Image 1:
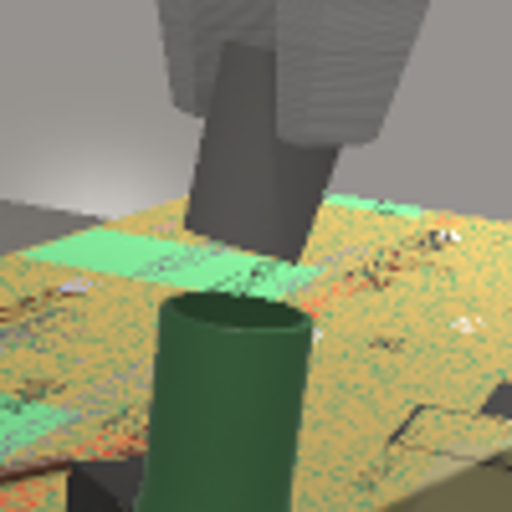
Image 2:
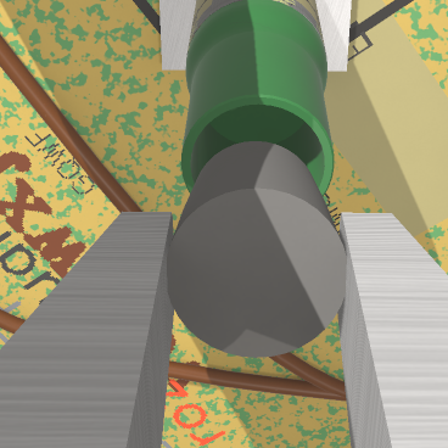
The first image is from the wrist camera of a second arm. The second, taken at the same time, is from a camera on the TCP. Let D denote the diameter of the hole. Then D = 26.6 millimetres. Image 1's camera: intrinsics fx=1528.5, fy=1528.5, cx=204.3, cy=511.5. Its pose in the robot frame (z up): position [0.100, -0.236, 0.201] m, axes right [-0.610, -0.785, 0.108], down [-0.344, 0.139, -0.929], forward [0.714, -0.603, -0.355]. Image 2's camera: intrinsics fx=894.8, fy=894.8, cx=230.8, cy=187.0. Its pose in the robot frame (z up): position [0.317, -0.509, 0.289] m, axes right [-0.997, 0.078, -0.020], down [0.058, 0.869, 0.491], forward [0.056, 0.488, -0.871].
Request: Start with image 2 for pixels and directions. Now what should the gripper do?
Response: Tilt the held bung's rear end 12° farther from the camera, pivoting on its leading end. Shift the held bung 0.5 mm right and 0.8 mm closer to the camera. Then guide it straight in.
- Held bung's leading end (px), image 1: (240, 245)
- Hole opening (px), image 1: (237, 310)
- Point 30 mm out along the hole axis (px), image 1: (256, 154)
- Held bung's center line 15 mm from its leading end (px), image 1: (263, 167)
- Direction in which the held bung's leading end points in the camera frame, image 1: [-0.28, 0.93, 0.23]
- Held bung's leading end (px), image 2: (255, 201)
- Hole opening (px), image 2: (257, 165)
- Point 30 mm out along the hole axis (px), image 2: (258, 249)
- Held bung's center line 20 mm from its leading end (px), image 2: (255, 239)
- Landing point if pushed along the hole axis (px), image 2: (255, 169)
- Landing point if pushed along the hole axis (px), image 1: (233, 310)
